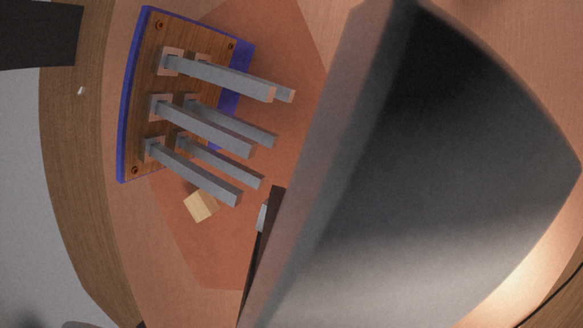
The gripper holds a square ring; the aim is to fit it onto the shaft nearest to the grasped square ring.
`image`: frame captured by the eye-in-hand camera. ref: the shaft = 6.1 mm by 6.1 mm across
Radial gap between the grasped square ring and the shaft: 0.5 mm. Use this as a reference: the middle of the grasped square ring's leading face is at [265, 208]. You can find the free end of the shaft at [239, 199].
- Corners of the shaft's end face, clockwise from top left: [236, 196], [244, 191], [240, 202], [233, 208]
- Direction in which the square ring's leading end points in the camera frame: [-0.89, -0.41, 0.20]
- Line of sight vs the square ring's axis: 78°
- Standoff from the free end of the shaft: 12.0 mm
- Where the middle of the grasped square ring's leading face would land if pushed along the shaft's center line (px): [240, 195]

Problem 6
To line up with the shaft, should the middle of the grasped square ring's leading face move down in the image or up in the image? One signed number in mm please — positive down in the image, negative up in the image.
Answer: +1.8

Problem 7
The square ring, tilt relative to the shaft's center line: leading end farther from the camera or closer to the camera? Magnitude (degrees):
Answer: 0°

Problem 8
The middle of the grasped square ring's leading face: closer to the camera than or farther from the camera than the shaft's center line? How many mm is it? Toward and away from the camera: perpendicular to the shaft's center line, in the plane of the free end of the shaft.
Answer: Closer, 0.6 mm

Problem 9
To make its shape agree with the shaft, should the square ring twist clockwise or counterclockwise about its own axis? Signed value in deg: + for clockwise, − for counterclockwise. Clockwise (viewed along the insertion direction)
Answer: +6
